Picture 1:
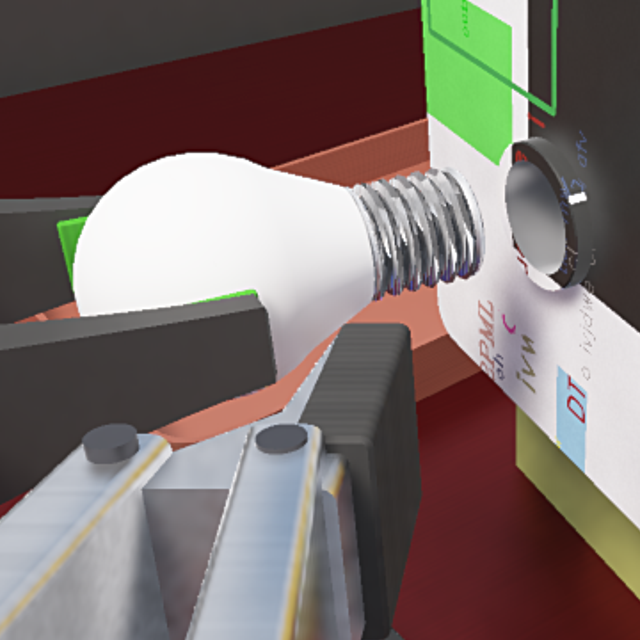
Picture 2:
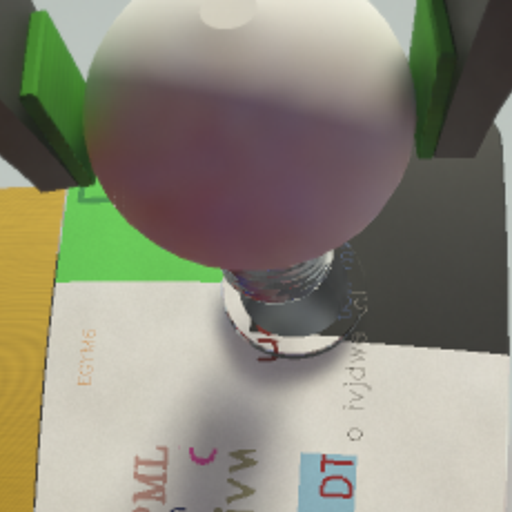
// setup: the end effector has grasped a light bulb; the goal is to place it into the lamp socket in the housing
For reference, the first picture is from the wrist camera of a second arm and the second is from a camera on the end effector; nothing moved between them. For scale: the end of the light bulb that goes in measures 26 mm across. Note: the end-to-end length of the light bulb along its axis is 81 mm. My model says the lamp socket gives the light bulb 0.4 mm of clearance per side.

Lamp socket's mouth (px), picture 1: x=534, y=217
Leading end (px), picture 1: x=462, y=221
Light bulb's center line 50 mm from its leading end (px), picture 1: x=240, y=271
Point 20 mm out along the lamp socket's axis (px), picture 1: x=456, y=240
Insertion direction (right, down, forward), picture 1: [0.83, -0.29, 0.47]
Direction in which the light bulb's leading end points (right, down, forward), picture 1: [0.86, -0.25, 0.44]
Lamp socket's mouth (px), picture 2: x=293, y=285
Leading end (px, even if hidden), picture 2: x=276, y=253
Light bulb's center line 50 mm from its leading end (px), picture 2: x=253, y=135
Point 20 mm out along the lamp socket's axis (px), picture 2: x=294, y=255
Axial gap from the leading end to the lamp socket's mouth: 16 mm
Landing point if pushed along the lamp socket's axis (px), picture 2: x=277, y=277
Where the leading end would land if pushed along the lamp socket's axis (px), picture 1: x=525, y=203
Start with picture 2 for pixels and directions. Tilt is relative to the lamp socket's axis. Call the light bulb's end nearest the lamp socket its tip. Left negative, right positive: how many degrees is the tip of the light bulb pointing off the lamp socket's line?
3°
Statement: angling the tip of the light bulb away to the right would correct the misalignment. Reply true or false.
false
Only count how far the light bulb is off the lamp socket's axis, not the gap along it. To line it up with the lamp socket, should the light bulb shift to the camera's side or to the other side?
the camera's side
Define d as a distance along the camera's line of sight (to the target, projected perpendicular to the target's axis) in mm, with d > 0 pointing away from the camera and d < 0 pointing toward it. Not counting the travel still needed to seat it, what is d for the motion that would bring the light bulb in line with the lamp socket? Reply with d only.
-2
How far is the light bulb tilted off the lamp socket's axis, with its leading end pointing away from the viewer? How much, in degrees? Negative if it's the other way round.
-1
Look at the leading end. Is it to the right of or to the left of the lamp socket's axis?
Left
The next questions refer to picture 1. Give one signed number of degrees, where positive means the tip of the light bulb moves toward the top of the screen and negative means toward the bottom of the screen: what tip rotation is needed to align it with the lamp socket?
3
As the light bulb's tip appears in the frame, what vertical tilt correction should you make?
Tip tilted up
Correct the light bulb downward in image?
Yes
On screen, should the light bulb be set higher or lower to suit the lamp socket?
lower
